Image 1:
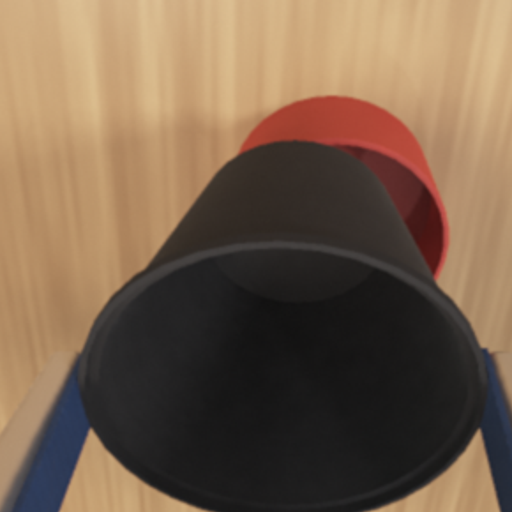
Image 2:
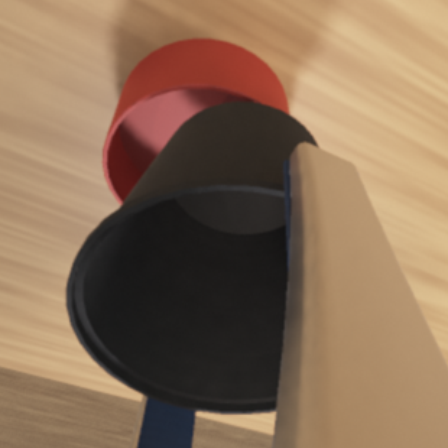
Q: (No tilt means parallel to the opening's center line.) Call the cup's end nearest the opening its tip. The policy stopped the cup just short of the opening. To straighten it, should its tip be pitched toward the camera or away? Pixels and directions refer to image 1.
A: Its tip should be pitched away from the camera.
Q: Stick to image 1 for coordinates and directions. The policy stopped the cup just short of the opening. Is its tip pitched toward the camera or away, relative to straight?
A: Its tip is pitched toward the camera.
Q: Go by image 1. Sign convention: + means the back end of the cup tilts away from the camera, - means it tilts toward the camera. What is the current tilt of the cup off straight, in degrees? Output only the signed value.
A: +4
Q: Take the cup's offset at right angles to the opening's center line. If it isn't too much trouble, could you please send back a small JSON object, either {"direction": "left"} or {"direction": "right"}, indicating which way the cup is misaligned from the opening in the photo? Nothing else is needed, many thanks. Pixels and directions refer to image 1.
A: {"direction": "left"}
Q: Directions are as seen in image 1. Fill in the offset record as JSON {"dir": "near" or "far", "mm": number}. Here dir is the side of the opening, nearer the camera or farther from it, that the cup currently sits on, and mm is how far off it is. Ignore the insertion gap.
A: {"dir": "near", "mm": 8.9}
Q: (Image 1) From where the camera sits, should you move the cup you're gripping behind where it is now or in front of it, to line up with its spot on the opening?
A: Behind
